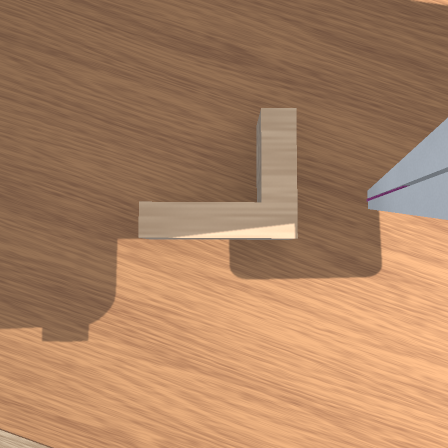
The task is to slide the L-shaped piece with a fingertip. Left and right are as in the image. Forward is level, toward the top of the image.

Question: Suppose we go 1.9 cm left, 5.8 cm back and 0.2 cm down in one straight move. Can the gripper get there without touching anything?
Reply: Yes
